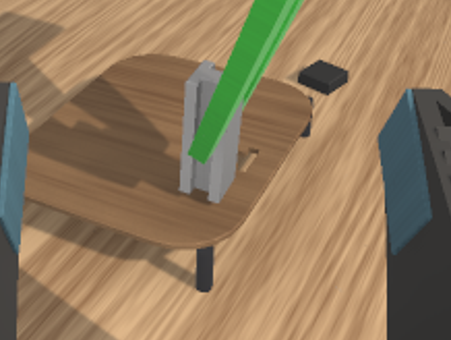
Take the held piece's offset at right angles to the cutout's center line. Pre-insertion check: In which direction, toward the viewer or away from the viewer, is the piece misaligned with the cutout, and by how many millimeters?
Toward the viewer, 19.9 mm
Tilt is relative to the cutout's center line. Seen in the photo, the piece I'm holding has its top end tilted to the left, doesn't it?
No
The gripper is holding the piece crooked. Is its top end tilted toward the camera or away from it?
toward
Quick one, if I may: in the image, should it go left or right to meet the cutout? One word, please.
right
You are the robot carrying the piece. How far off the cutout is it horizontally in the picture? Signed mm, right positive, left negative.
-7.9 mm
